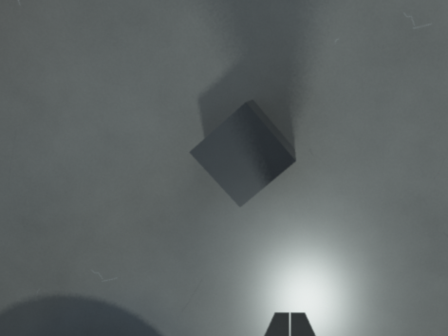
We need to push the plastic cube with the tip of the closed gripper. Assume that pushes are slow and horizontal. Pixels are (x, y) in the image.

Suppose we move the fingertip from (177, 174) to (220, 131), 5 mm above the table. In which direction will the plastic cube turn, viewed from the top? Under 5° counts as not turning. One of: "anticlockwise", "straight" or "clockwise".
clockwise
